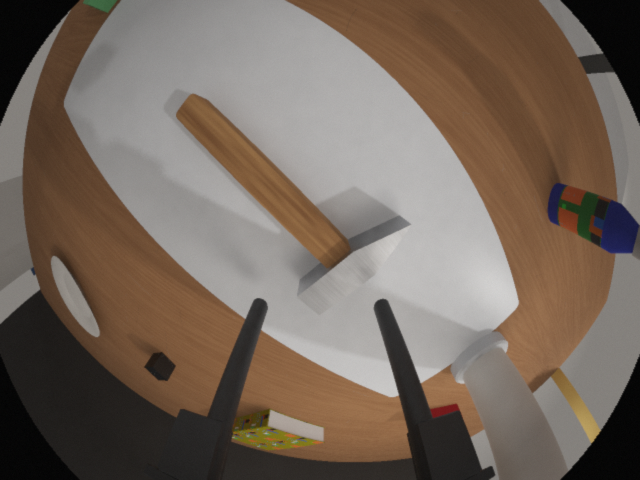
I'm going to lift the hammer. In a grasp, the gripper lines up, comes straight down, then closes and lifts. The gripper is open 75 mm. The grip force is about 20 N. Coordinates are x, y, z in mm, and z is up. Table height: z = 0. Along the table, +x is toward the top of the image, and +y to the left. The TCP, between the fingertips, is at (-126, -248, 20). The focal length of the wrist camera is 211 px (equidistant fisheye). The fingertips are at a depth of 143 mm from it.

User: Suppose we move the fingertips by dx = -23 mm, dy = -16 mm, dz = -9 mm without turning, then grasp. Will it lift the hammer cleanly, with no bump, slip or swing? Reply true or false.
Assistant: false
